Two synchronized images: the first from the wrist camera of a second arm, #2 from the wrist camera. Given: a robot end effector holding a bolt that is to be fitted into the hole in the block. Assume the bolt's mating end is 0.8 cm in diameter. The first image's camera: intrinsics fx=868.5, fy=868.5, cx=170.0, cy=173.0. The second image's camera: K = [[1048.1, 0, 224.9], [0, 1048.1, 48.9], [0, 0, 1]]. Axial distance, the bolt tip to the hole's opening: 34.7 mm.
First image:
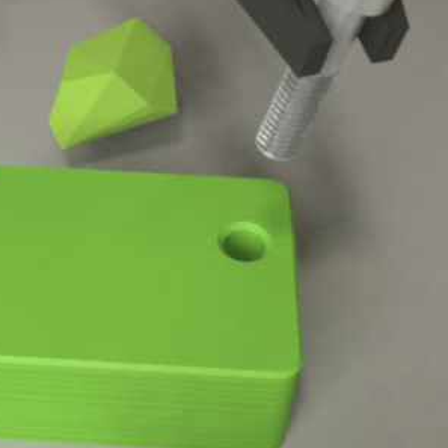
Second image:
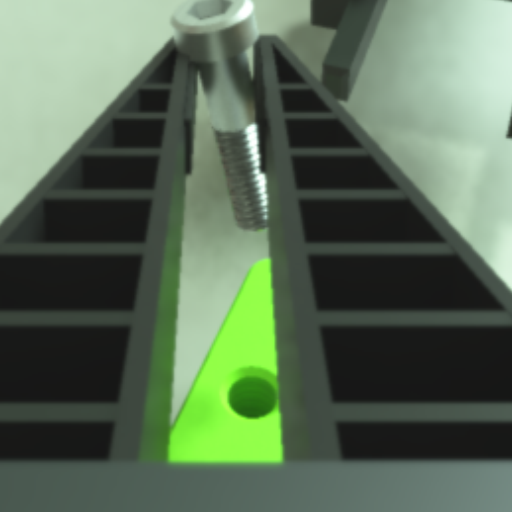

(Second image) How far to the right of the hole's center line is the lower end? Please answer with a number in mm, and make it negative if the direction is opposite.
0.3
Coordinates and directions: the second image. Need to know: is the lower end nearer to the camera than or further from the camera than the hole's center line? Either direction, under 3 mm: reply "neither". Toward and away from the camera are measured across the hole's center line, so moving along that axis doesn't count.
further
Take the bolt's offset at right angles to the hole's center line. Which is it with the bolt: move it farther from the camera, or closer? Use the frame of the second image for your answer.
Move it closer to the camera, 8.5 mm.
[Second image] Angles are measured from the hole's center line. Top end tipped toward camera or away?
away
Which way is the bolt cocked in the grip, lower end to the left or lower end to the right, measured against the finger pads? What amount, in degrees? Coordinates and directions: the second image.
11° right
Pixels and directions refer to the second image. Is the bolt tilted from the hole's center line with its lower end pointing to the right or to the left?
right
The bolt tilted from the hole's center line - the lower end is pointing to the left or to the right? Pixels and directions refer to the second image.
right
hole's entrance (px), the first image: [244, 241]
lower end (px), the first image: [275, 145]
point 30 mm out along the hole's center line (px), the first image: [258, 134]
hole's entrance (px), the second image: [252, 392]
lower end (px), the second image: [258, 218]
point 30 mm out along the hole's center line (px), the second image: [255, 276]
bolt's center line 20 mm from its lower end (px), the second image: [235, 117]
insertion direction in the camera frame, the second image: [0.00, 0.81, 0.58]
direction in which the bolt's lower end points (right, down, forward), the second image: [0.20, 0.86, 0.47]
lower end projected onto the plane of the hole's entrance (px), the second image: [255, 353]
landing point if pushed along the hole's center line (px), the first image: [257, 272]
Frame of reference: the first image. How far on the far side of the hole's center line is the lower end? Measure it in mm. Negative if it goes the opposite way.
-7.8
